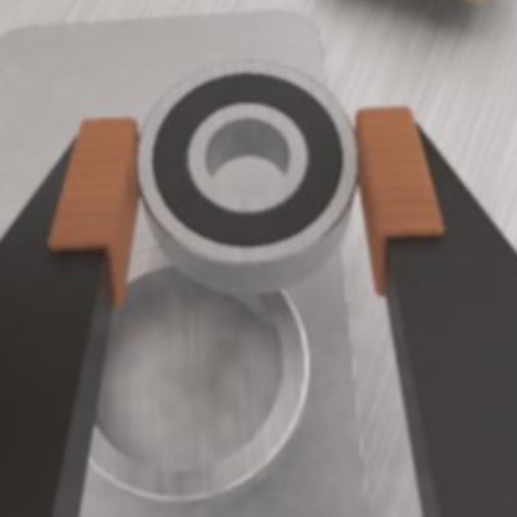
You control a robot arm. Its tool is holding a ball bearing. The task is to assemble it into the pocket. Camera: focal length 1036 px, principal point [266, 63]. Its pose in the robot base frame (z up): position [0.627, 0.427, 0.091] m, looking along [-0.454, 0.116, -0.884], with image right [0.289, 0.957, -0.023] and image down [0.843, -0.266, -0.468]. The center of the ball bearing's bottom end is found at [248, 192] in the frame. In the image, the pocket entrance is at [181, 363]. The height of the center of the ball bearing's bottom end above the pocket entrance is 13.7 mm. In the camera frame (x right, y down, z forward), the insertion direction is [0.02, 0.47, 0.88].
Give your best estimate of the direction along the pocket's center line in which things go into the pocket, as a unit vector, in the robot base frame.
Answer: [0.00, 0.00, -1.00]

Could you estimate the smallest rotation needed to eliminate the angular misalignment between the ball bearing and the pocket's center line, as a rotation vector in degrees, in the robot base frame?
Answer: [2, 1, 0]

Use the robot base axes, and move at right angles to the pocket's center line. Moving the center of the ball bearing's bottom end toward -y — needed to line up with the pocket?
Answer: yes

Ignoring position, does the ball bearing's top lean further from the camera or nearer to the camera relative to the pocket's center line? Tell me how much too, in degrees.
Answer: further, 1 degree

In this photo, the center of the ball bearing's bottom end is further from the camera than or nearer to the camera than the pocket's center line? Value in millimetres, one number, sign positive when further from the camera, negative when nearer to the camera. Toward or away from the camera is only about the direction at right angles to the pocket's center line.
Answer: 13

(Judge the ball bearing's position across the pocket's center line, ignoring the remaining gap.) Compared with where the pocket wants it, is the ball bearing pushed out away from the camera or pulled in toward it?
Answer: Pushed out

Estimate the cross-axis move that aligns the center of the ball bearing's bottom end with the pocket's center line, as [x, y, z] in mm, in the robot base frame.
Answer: [12.2, -12.0, 0.0]
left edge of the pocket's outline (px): [82, 389]
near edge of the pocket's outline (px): [203, 467]
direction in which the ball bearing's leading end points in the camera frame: [0.00, 0.49, 0.87]
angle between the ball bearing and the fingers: 58 degrees
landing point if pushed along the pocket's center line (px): [253, 233]
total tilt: 2 degrees
